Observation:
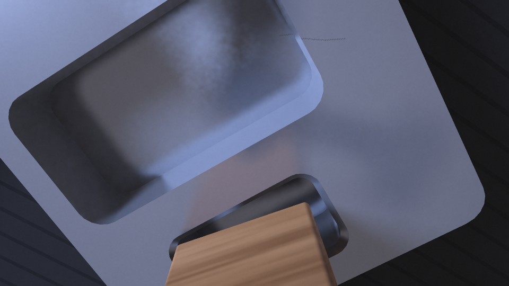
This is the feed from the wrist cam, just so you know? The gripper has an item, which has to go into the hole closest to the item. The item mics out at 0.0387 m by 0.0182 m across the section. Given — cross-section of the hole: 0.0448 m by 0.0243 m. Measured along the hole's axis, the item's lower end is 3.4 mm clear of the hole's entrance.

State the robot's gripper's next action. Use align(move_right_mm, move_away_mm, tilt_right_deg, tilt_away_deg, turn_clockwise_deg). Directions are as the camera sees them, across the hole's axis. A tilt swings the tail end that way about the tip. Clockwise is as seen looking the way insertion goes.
align(1.8, 0.3, -1, 0, -10)
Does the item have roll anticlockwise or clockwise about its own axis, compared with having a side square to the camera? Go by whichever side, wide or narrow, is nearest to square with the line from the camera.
anticlockwise
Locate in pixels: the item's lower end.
[251, 251]
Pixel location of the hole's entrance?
[258, 245]
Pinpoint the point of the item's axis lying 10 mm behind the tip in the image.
[252, 272]
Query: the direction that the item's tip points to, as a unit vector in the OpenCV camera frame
[-0.01, -0.30, 0.95]
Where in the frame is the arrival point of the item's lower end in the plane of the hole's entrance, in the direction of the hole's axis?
[252, 244]
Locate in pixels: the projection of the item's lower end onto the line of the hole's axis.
[258, 252]
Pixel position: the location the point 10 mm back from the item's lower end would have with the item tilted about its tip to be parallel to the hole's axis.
[251, 273]
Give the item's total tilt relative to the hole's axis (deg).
1
